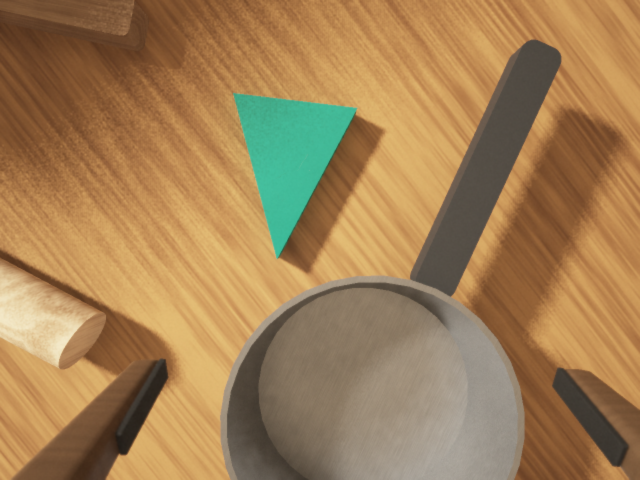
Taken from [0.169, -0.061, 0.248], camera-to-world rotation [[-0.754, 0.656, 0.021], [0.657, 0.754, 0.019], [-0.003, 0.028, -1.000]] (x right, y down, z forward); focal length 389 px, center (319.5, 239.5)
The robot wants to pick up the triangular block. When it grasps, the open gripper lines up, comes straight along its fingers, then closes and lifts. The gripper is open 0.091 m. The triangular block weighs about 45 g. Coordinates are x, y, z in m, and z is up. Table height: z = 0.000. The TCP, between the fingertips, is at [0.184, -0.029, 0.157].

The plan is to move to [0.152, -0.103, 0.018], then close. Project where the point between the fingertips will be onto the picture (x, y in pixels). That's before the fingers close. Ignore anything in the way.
[295, 156]

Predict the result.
The fingers miss it, and close on air.
